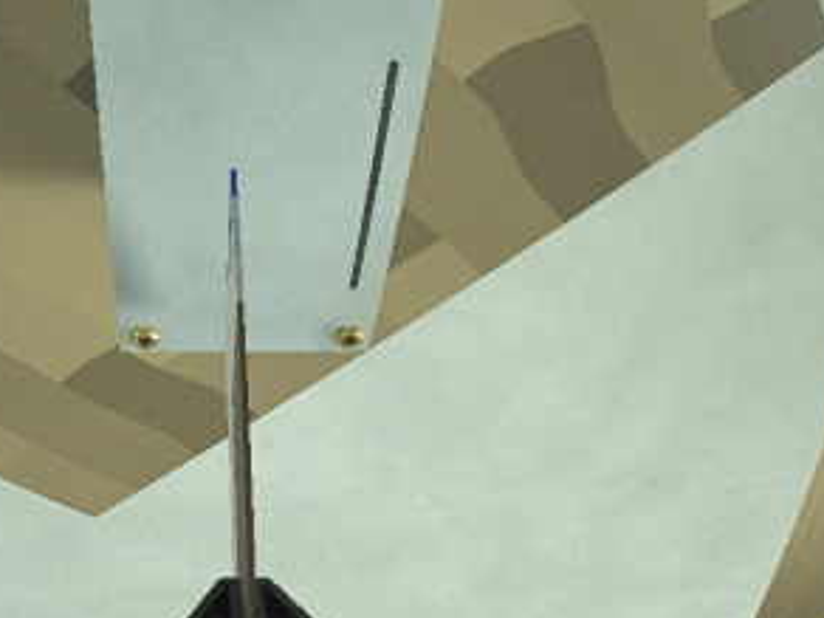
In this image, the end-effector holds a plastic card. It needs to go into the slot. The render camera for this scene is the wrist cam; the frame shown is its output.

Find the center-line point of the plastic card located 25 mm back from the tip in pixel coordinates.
(235, 392)
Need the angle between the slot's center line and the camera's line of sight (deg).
39
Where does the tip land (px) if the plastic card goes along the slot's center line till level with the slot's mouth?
(227, 219)
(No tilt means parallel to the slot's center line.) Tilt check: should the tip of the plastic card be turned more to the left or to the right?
left
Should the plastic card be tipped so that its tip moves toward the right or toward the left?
Its tip should move toward the left.
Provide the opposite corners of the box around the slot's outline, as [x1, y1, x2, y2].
[349, 63, 399, 287]
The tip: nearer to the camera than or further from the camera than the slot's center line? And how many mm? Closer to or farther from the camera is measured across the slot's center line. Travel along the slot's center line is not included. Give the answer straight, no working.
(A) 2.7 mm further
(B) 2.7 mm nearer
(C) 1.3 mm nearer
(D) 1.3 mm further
A
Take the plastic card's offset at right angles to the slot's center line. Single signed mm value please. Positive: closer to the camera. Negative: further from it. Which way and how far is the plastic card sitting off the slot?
-2.7
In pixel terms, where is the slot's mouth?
(372, 187)
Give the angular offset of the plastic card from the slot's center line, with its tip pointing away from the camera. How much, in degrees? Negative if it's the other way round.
-11
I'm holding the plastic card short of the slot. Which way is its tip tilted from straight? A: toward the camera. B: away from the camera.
A
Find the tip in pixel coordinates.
(230, 269)
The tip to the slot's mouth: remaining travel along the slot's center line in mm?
13.9 mm
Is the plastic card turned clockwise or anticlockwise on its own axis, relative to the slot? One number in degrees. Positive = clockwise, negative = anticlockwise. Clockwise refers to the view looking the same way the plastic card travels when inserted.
-1
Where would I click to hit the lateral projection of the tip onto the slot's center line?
(385, 235)
